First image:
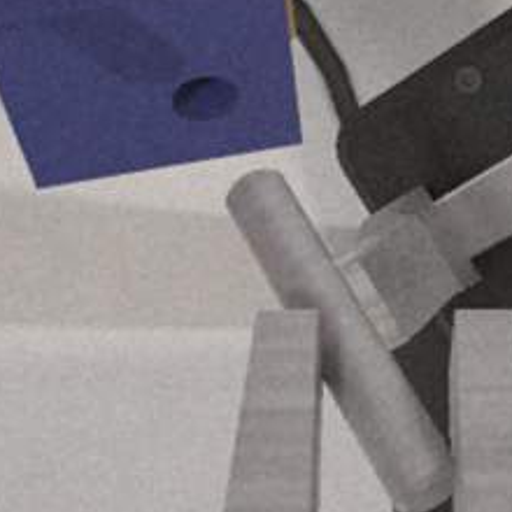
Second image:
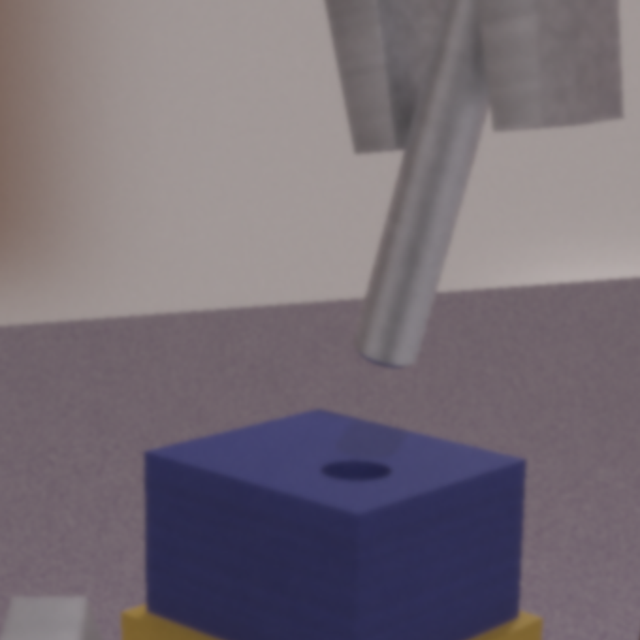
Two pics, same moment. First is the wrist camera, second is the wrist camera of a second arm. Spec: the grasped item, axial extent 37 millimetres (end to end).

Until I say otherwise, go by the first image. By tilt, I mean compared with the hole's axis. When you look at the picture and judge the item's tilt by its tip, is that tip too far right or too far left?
The tip is too far left.
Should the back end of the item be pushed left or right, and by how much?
Left, 17°
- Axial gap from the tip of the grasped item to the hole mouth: 12.4 mm
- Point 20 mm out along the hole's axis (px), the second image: (360, 274)
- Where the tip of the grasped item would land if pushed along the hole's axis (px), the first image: (236, 94)
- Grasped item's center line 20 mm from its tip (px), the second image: (436, 164)
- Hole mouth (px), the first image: (205, 99)
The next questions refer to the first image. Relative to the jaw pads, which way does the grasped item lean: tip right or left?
Left
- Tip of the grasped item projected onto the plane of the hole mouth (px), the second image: (380, 477)
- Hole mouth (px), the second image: (356, 470)
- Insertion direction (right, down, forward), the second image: [-0.03, 0.97, 0.23]
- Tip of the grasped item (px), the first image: (252, 187)
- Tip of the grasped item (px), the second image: (383, 355)
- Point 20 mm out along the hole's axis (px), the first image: (228, 255)
